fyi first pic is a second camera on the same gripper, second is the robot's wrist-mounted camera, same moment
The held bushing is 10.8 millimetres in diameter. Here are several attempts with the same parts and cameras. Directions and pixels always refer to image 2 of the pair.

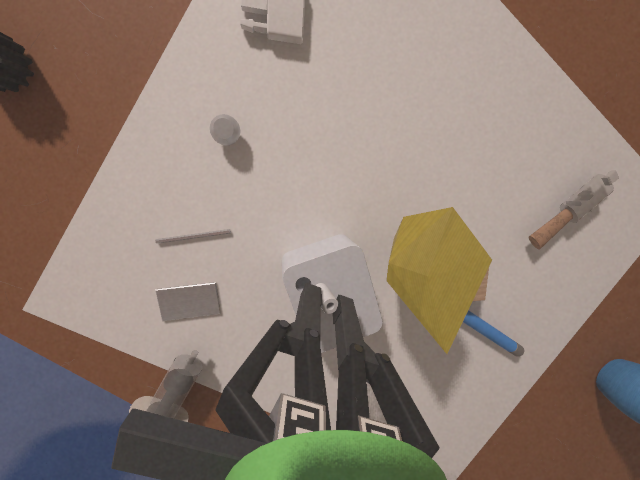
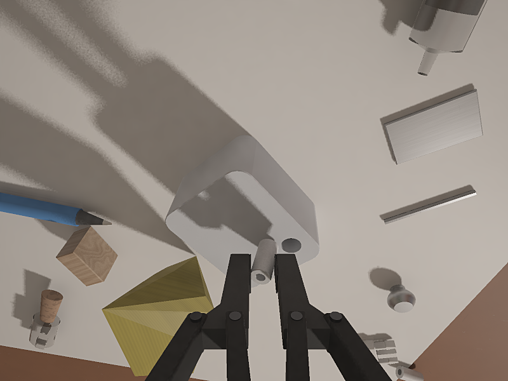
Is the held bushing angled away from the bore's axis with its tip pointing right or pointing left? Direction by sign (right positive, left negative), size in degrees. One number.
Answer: 9
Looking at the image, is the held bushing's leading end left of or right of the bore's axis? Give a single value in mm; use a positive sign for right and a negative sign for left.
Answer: -12.2
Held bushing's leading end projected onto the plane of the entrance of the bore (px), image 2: [268, 244]
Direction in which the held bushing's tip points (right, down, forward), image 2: [0.22, -0.57, 0.79]

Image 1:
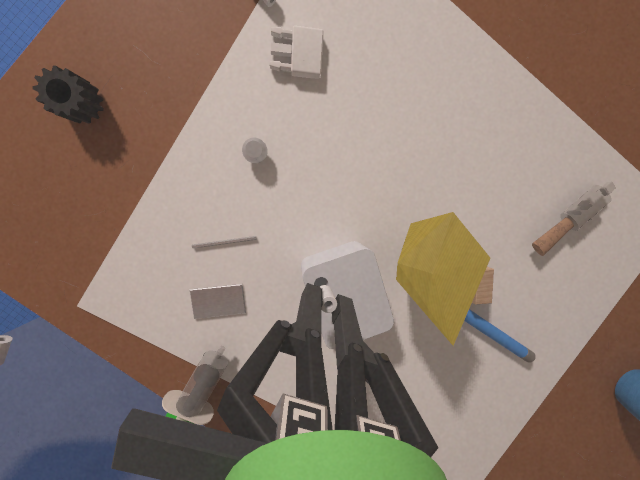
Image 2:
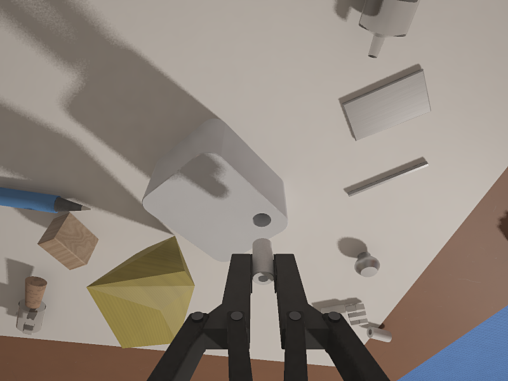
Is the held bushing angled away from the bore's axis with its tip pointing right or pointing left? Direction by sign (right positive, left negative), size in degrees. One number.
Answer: 0
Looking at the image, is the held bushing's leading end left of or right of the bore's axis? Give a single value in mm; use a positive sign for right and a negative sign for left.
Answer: 0.0
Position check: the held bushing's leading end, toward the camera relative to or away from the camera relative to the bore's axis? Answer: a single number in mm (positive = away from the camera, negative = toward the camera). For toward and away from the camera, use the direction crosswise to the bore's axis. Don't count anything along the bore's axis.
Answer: 0.0
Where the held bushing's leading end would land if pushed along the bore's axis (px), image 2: [261, 220]
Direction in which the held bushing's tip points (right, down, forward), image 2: [0.00, -0.63, 0.78]

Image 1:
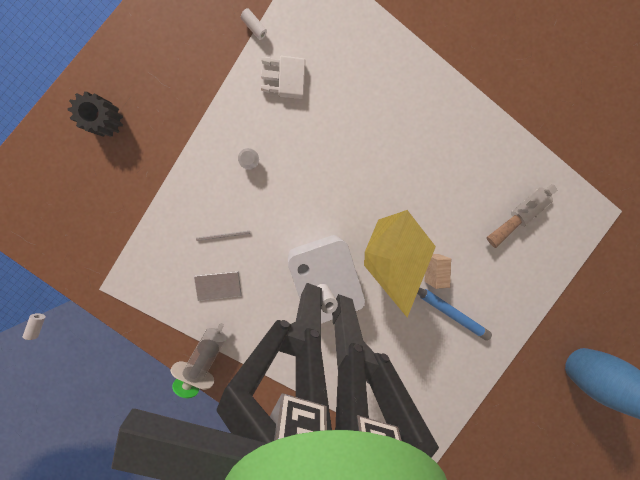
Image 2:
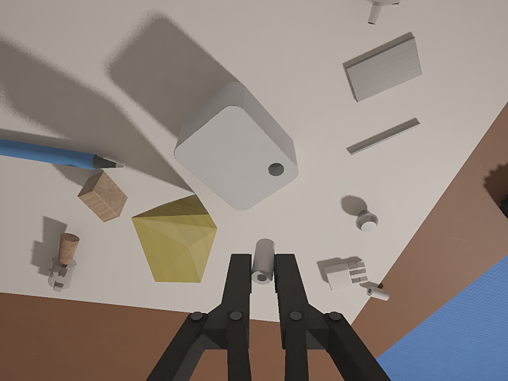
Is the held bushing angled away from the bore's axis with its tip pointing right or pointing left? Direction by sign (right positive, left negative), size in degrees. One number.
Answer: 7
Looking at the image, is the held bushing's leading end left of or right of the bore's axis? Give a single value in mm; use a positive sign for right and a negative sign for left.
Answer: -8.9
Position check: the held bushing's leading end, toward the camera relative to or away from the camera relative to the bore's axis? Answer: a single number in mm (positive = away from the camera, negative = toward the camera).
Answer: 4.3
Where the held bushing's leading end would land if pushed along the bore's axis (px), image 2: [263, 175]
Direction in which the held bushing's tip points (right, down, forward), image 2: [0.12, -0.59, 0.80]
